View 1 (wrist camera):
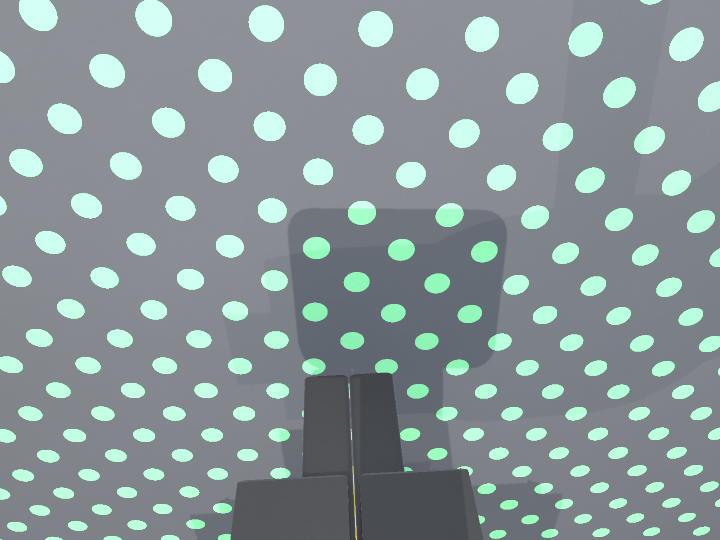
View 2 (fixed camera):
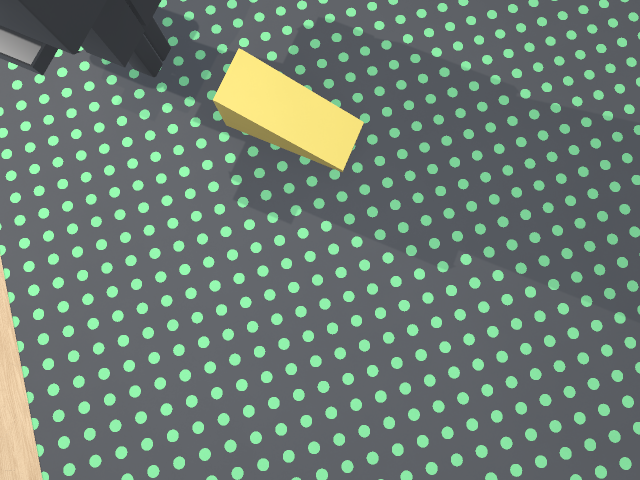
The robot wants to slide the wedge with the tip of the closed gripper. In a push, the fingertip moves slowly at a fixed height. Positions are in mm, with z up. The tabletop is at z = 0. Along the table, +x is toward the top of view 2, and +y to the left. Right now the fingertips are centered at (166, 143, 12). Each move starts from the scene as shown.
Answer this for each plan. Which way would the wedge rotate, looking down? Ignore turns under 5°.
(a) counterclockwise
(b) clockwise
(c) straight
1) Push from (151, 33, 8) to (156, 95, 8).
a
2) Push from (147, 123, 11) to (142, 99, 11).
c
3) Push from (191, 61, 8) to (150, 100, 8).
a
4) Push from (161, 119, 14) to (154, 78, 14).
b
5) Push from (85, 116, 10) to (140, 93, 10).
b
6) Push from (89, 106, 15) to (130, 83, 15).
c
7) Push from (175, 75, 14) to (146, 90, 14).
a
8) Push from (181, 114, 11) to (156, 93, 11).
c
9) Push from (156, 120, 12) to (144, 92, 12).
c
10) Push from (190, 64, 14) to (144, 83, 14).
a
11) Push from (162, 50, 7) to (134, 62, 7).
b
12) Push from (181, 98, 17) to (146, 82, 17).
a
